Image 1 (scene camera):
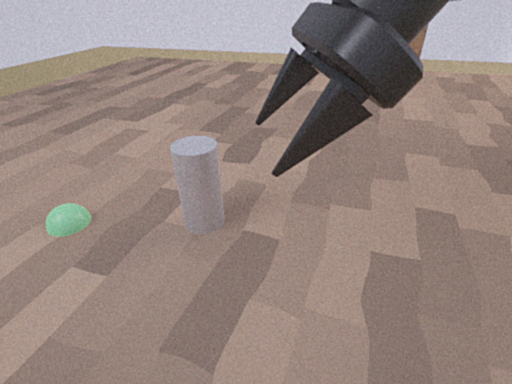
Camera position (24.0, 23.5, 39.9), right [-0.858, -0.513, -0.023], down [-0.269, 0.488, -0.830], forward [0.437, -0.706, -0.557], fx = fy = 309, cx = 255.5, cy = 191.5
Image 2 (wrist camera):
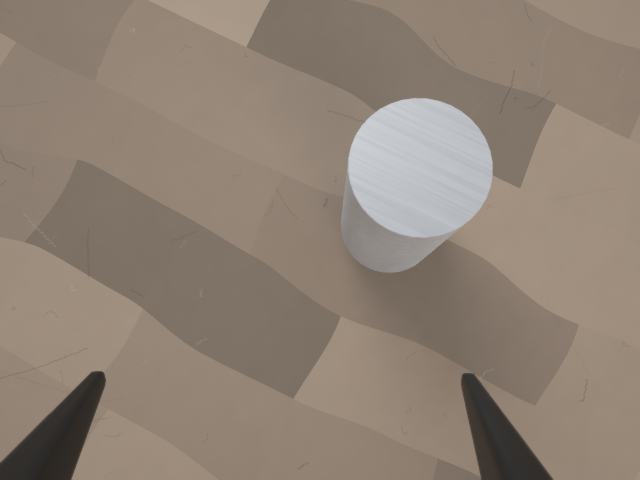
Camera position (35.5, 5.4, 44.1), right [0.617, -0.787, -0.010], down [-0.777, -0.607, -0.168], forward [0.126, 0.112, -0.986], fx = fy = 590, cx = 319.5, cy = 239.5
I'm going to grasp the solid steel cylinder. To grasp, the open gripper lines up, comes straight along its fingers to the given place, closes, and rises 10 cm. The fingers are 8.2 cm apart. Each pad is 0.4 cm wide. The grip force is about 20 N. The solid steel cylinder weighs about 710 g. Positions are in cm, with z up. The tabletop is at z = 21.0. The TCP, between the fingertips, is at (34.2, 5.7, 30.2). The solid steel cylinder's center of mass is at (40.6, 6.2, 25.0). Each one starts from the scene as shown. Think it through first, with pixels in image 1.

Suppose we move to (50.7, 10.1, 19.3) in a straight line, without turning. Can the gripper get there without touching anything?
Path of the gripper's tip: (264, 145) to (109, 224)
Height above the table: 9.2 cm to -1.7 cm
After 10.3 cm, the body of the gripper hits the solid steel cylinder at (216, 143).
Answer: No

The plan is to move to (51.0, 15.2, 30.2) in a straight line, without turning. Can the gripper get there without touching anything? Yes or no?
Path of the gripper's tip: (264, 145) to (6, 148)
Height above the table: 9.2 cm to 9.2 cm
Nothing is in the way.
Answer: Yes
